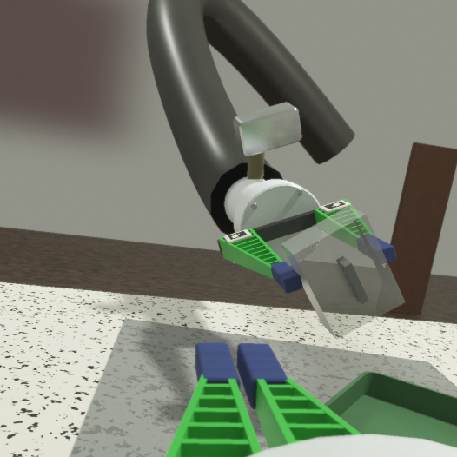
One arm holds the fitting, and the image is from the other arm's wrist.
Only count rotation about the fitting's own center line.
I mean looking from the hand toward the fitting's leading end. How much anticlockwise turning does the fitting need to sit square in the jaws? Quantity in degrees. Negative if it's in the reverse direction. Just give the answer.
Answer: 13

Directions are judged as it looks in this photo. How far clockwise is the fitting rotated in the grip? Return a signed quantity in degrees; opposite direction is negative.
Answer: -13

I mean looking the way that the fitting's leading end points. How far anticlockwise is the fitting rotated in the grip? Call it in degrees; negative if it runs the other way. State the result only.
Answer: -13

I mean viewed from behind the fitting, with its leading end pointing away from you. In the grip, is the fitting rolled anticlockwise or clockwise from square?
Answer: Clockwise
